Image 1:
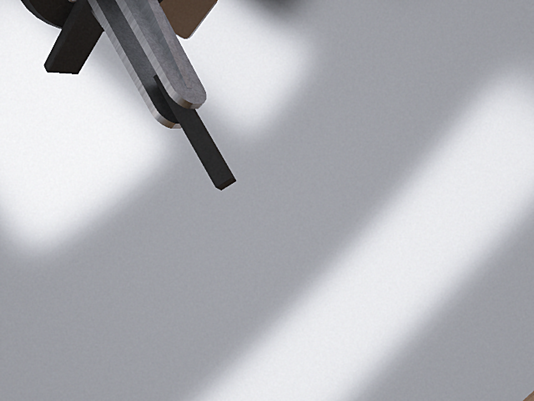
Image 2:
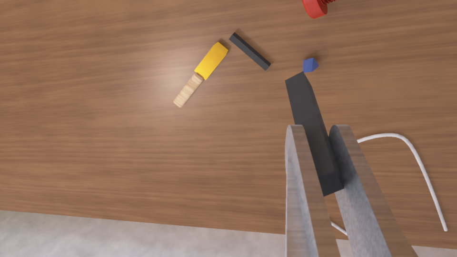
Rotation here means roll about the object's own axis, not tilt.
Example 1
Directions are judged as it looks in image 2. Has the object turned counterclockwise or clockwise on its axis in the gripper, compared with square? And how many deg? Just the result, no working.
counterclockwise, 32°
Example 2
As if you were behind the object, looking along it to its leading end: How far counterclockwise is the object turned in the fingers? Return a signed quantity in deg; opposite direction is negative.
32
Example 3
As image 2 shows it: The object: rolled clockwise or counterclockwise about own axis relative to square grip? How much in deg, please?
counterclockwise, 32°
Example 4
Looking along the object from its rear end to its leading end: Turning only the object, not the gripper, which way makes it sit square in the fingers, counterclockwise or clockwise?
clockwise
